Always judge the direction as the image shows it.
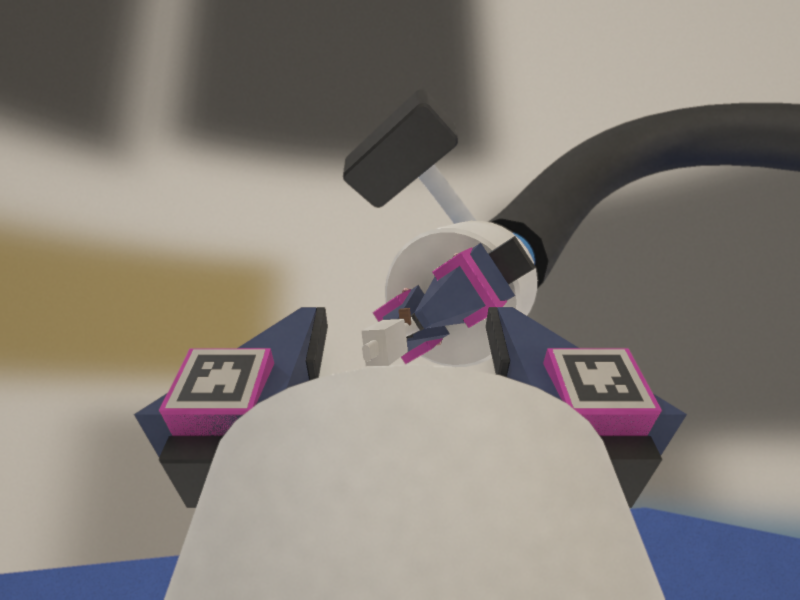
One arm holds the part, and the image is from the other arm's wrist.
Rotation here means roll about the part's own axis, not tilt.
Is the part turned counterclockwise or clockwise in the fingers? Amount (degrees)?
27 deg clockwise
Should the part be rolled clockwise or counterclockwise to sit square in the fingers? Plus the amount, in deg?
27 deg counterclockwise
